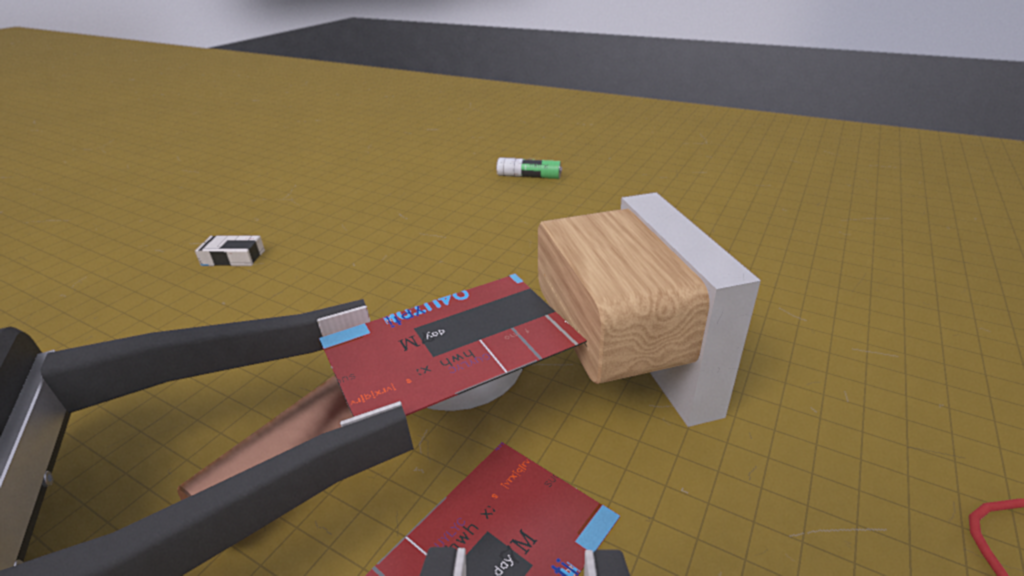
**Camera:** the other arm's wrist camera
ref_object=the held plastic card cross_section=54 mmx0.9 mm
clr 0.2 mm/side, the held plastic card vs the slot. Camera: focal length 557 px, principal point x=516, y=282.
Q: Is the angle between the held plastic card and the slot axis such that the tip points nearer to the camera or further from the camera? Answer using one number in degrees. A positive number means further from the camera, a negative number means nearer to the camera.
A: +11.5

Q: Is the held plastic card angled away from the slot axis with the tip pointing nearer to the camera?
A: No
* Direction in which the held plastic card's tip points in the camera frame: [0.87, -0.29, 0.40]
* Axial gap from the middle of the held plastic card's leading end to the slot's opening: 6.8 mm
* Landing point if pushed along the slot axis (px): x=564, y=302
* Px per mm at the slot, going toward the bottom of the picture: 2.4

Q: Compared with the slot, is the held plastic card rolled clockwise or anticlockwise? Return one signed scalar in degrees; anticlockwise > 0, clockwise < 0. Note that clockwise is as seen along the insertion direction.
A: 0.0
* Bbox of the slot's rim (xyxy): [544, 274, 587, 348]

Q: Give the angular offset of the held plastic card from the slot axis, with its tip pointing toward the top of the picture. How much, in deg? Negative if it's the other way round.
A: +8.6

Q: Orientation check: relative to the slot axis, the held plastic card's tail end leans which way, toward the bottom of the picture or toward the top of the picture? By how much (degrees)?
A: 8.6° down
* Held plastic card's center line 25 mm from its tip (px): x=494, y=324
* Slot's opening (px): x=564, y=308
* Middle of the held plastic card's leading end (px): x=548, y=305
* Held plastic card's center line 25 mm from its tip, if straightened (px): x=488, y=316
